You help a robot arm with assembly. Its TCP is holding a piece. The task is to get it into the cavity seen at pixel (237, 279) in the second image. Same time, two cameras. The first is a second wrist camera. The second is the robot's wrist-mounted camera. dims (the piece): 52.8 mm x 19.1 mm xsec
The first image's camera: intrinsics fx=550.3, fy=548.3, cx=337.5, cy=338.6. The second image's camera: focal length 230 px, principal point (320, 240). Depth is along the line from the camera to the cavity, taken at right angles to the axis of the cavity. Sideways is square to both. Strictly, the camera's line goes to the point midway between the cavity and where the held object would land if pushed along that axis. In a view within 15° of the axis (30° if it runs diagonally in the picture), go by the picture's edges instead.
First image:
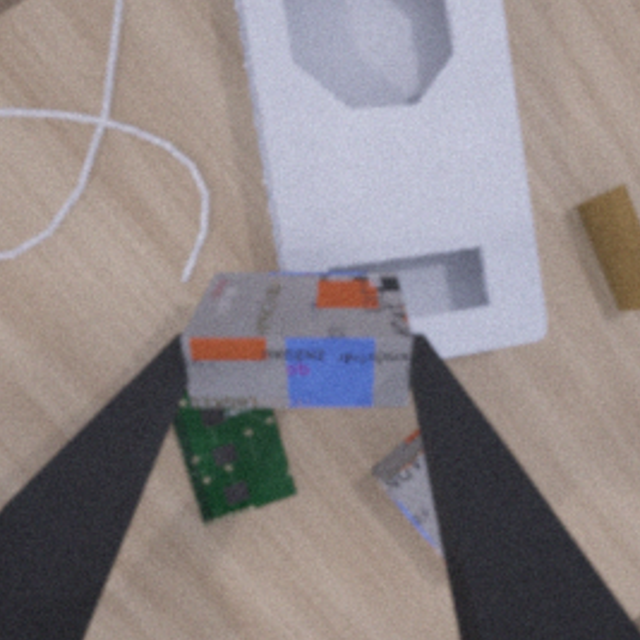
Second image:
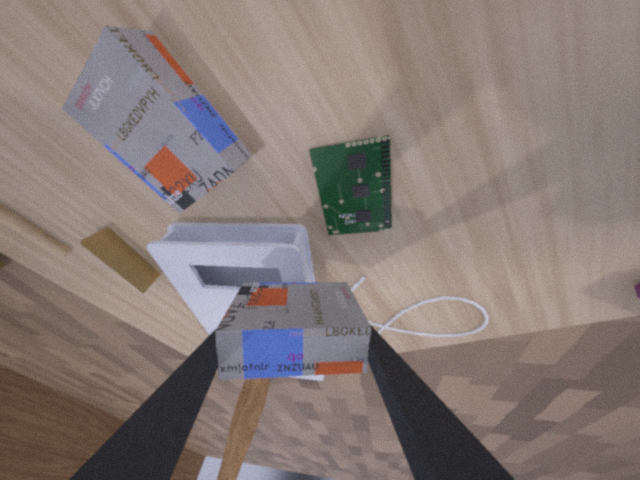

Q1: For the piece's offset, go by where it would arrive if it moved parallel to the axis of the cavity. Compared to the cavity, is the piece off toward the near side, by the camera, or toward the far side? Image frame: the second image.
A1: Toward the near side, 17 mm.
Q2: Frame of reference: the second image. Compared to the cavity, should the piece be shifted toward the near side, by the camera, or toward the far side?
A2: Toward the far side, 17 mm.
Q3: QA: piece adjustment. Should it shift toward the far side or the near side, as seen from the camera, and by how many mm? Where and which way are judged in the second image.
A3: Far side, 17 mm
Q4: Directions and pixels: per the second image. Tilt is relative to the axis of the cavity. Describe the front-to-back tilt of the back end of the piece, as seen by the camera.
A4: Leaning toward the camera
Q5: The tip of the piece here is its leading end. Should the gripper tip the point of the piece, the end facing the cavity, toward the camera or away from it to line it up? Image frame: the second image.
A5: Toward the camera
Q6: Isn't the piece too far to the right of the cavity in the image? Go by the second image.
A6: Yes
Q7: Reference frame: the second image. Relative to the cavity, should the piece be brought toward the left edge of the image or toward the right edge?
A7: It should be brought toward the left edge.
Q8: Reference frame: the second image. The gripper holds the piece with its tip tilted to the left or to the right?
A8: The tip is tilted to the left.
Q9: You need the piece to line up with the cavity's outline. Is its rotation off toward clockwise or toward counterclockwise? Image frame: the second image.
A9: It's off toward clockwise.
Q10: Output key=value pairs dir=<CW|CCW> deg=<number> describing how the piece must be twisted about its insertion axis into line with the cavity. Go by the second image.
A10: dir=CCW deg=6
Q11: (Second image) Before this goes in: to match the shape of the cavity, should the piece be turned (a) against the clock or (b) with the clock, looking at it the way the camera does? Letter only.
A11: a
